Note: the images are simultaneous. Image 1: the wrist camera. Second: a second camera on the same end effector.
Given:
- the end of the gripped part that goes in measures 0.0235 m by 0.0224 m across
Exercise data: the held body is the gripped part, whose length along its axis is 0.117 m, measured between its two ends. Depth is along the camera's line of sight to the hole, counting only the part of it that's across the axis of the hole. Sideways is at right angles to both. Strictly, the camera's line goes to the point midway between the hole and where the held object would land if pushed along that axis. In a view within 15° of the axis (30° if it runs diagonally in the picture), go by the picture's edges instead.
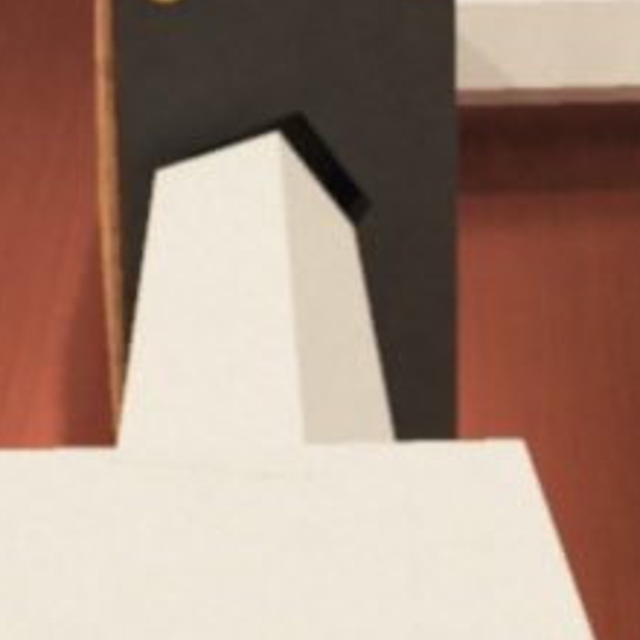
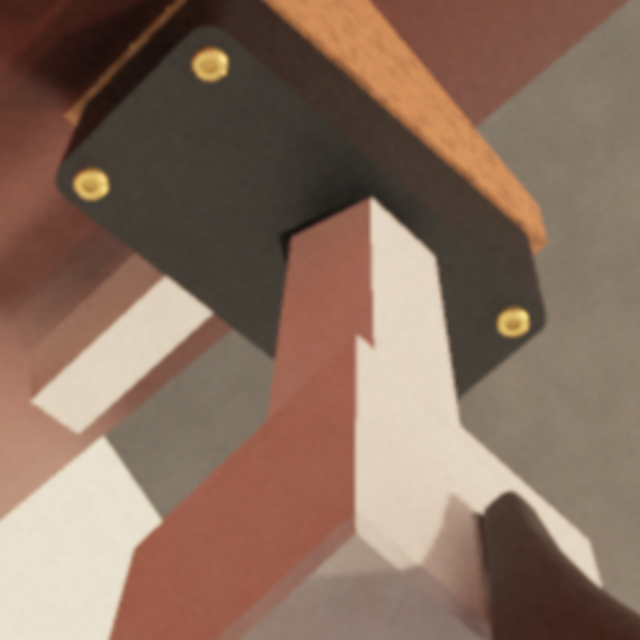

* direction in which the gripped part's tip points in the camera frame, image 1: [-0.02, -0.28, 0.96]
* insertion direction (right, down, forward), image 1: [-0.14, -0.16, 0.98]
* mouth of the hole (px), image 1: (270, 210)
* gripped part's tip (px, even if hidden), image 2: (359, 265)
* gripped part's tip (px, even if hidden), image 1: (245, 226)
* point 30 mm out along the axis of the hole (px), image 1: (312, 280)

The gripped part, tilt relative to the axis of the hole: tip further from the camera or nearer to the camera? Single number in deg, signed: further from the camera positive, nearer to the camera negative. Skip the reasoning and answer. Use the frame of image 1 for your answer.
-3

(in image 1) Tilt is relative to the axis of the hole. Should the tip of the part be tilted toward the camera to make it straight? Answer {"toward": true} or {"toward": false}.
{"toward": false}
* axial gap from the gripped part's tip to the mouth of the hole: 5.6 mm

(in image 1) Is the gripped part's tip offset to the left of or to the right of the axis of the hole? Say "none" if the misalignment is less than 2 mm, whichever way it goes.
left
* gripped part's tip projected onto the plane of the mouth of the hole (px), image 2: (359, 248)
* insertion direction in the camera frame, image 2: [0.00, -0.43, 0.90]
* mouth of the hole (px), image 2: (345, 263)
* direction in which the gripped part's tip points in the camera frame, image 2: [0.00, -0.27, 0.96]

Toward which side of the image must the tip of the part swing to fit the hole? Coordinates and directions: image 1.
Left

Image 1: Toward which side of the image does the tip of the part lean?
Right
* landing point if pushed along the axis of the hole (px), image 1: (239, 214)
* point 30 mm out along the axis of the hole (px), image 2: (344, 367)
